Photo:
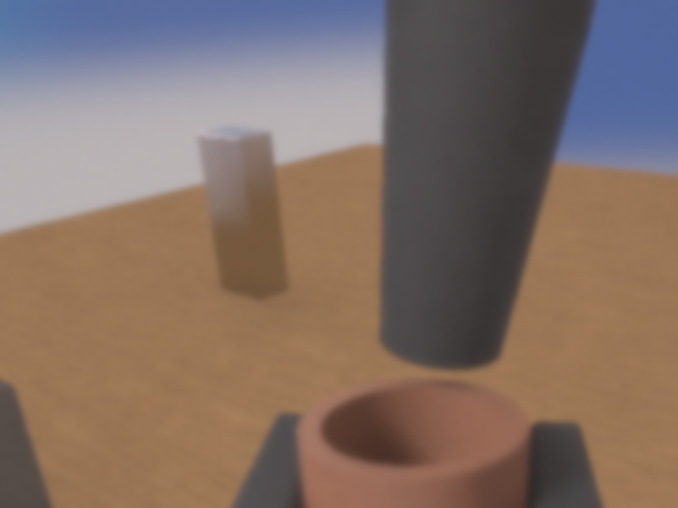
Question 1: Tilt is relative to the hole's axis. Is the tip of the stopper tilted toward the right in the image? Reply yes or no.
no
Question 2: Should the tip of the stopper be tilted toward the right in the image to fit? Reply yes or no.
yes
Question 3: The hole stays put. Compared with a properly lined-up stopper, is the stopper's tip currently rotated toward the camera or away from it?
The tip is rotated 4° away from the camera.
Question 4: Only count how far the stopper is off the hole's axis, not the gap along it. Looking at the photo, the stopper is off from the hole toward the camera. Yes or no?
No
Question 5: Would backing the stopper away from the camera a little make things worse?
Yes
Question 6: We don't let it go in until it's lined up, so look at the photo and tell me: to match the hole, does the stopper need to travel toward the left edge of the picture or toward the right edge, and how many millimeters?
Toward the left edge, 2.4 mm
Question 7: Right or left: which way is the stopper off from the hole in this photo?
It's off to the right.
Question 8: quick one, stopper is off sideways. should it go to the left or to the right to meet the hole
to the left
